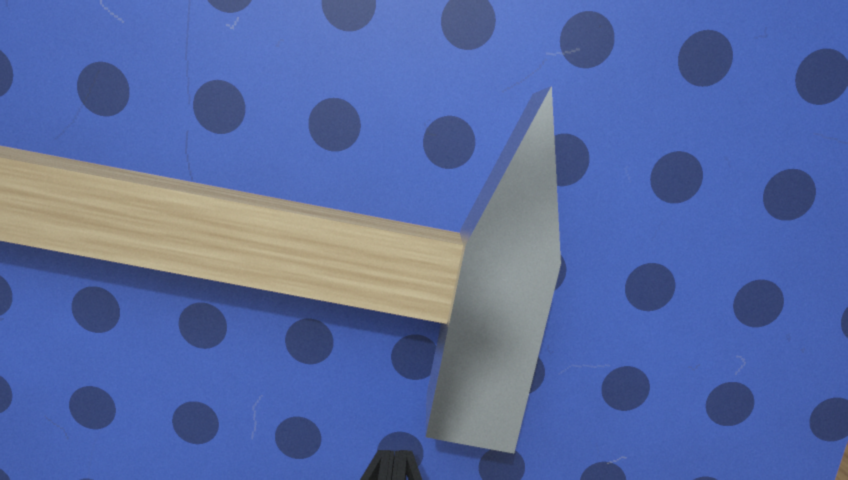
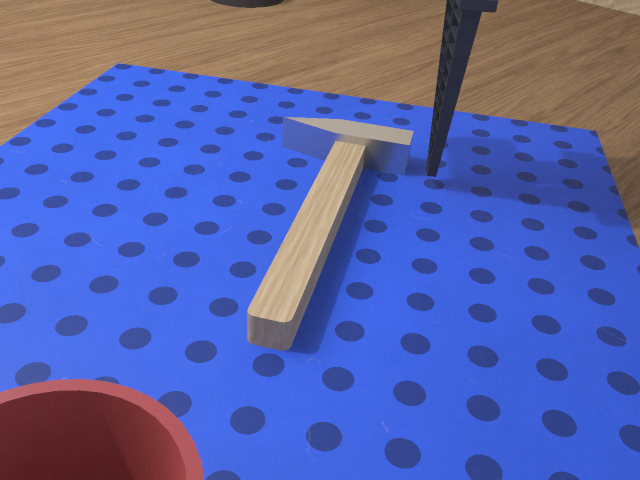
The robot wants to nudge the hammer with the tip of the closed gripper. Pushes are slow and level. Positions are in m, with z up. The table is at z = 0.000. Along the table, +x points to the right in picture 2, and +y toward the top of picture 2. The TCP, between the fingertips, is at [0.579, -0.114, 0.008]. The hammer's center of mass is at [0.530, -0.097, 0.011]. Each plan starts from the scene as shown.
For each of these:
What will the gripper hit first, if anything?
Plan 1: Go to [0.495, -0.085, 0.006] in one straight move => The hammer
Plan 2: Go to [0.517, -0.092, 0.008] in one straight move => The hammer
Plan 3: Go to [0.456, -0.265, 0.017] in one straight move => The hammer
